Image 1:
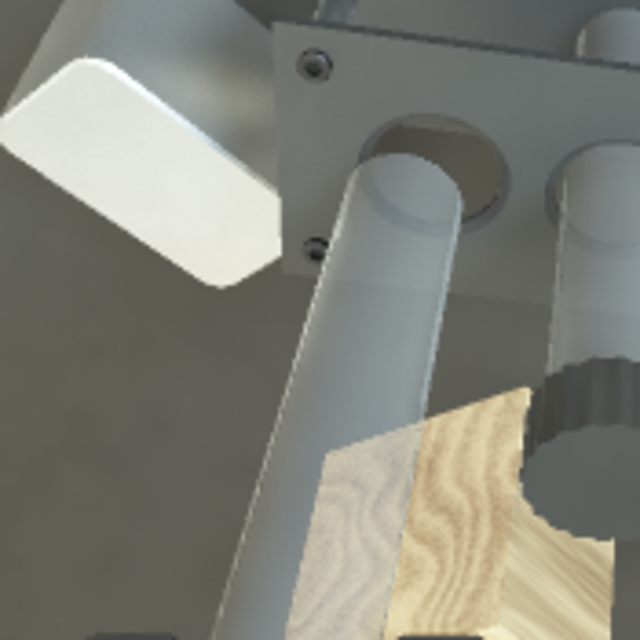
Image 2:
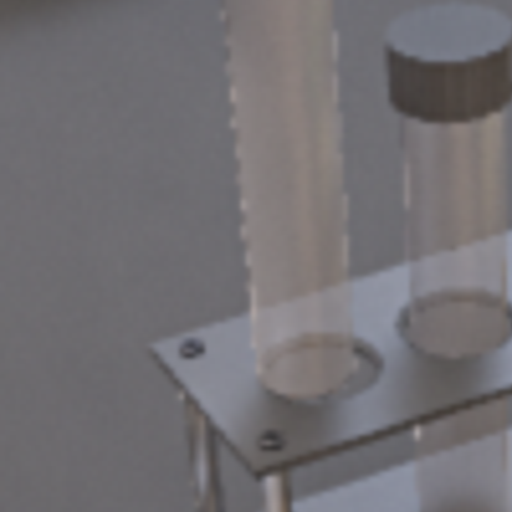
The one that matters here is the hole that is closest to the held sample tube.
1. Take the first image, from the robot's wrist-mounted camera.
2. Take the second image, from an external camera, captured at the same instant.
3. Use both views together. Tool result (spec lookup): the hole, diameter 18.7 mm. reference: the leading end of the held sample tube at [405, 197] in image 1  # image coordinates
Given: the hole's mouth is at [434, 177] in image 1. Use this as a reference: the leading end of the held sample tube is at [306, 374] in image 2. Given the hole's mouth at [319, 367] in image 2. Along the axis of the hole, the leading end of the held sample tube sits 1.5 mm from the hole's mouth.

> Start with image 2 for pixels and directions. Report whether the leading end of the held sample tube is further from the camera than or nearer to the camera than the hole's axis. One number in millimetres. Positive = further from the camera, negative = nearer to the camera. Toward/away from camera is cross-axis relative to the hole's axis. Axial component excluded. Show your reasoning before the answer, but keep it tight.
Image 2: tip at [306, 374], hole at [319, 367]
Image 1: tip at [405, 197], hole at [434, 177]
Let g be the gap along the axis, d the offset away from image 2's camera, and s the offset to the right in image 2
s ≈ -2.2 mm
In image 2 it looks -1.0 mm out along the axis: 0.84 g + 0.55 d = -1.0
In image 1 it looks 3.6 mm out along the axis: 0.6 g - 0.77 d + 0.22 s = 3.6
Solving: g = 1.5 mm, d = -4.1 mm
=> -4.1
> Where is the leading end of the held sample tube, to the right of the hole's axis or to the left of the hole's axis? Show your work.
Tip at [306, 374], hole at [319, 367]
Gap along the axis ≈ 1.5 mm
Pushed straight in, it lands at [307, 382]
Its miss has a component of 13.4 px to the left
Scale that way ≈ 5.99 px/mm
Offset = 13.4 / 5.99 = 2.2 mm
=> Left
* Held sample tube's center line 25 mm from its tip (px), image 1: [377, 315]
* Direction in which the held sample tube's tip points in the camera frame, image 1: [0.00, -0.66, 0.75]
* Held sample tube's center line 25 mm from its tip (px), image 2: [296, 242]
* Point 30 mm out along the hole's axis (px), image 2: [307, 208]
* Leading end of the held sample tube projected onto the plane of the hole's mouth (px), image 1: [407, 190]
